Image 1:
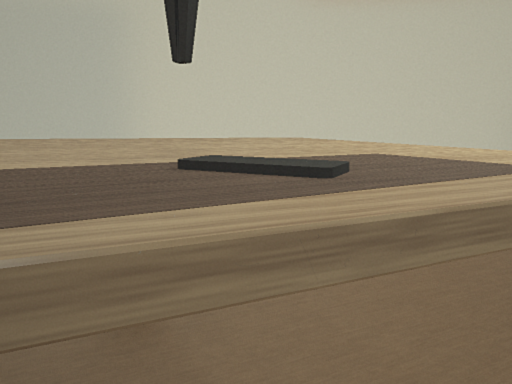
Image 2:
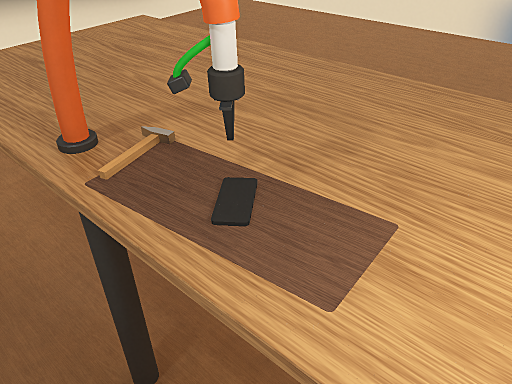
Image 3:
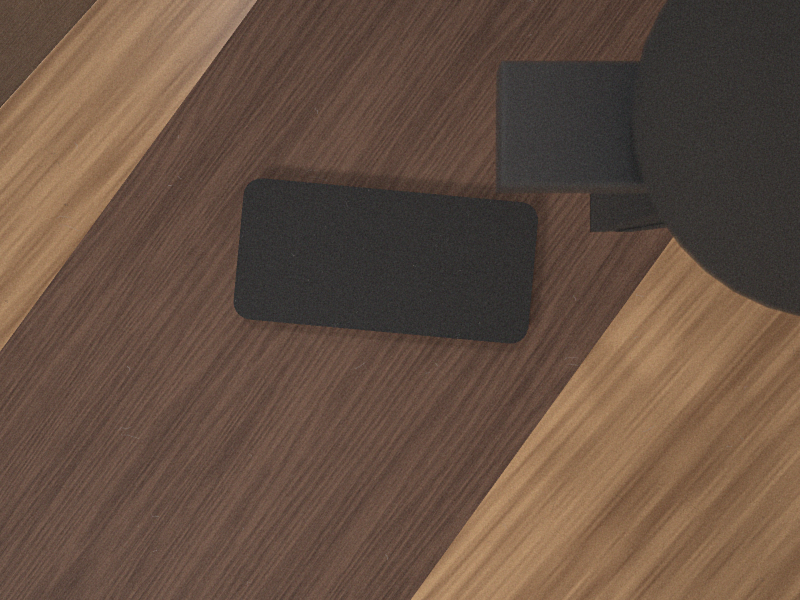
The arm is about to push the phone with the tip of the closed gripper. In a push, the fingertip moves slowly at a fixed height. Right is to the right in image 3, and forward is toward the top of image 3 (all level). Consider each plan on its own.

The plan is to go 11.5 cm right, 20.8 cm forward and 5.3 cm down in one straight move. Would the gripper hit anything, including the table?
No

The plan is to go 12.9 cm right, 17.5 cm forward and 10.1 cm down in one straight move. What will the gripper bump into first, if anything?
The table

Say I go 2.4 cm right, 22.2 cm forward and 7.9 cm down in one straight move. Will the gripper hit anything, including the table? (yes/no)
no

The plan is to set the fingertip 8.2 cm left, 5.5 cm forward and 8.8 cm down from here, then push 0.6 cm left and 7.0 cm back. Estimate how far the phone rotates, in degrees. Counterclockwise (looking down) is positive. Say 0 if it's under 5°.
23

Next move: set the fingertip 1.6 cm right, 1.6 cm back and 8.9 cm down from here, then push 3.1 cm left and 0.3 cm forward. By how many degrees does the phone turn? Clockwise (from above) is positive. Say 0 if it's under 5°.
0

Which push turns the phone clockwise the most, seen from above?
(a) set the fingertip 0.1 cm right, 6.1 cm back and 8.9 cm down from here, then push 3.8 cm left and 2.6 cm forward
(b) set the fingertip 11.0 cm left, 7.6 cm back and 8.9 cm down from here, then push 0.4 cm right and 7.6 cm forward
(b)

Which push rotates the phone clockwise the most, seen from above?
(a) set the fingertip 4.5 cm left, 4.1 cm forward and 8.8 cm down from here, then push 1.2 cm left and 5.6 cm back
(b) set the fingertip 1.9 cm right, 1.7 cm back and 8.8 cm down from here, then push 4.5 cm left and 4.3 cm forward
(a)

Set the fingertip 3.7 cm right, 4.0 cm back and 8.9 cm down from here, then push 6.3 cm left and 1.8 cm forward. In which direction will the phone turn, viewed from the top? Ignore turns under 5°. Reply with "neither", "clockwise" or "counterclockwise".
neither

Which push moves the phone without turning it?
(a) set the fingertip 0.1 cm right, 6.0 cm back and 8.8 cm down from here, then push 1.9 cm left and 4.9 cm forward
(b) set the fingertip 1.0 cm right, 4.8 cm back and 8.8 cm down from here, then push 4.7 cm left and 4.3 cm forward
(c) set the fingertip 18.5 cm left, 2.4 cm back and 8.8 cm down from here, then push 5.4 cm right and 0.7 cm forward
(c)

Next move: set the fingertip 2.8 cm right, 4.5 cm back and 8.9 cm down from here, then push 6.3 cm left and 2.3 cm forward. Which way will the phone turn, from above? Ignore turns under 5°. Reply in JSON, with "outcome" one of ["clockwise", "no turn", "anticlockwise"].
{"outcome": "no turn"}
